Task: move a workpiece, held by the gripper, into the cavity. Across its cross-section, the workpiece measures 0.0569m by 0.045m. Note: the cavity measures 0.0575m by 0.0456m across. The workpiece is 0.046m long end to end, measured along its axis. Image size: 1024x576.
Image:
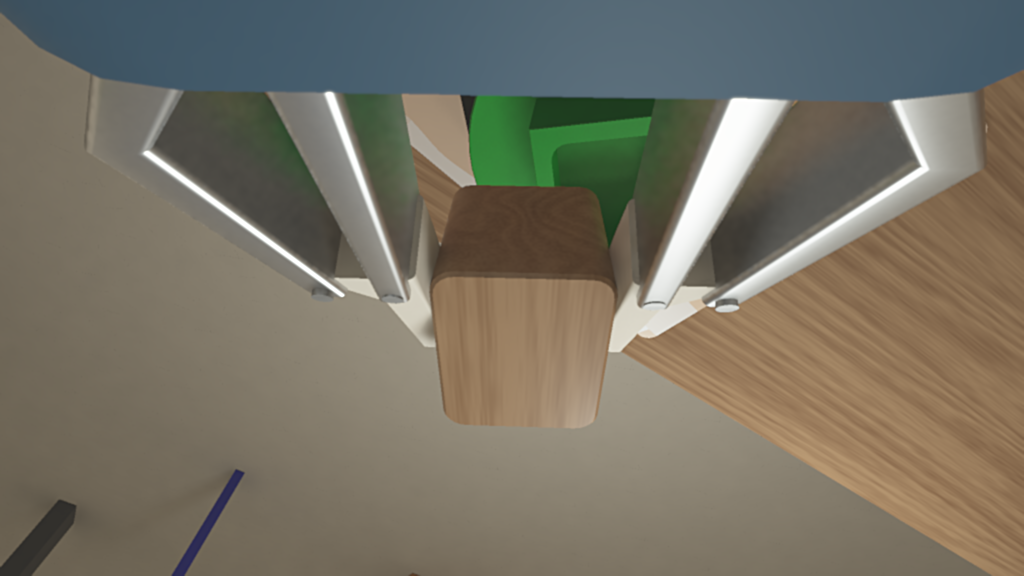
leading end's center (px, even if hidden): (523, 262)
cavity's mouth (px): (614, 208)
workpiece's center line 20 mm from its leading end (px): (523, 299)
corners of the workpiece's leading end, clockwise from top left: (454, 185), (597, 188), (581, 324), (464, 321)
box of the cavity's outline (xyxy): [549, 132, 676, 269]
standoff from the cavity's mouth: 44.4 mm
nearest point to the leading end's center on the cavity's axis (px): (619, 274)
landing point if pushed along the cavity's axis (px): (535, 198)
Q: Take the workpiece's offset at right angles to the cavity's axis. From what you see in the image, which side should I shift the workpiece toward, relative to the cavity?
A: The right
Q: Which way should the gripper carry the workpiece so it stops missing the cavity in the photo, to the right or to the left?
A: It should carry it to the right.
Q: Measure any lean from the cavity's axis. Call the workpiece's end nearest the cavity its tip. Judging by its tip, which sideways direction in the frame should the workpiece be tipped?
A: Right
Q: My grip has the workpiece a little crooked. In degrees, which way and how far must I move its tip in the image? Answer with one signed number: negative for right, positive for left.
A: -5.1°
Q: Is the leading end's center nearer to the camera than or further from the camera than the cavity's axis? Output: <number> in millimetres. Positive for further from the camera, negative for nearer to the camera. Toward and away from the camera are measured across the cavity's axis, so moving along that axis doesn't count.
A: -3.3
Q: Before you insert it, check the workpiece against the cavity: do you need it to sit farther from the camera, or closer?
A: Farther
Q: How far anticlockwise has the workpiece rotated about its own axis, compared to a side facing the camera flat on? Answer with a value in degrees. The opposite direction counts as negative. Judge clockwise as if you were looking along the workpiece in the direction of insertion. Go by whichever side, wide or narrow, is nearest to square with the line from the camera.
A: 0.0
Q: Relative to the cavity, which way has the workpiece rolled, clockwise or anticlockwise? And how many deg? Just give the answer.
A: 9.4° clockwise
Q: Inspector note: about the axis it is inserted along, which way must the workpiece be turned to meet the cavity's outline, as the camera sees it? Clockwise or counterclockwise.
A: counterclockwise
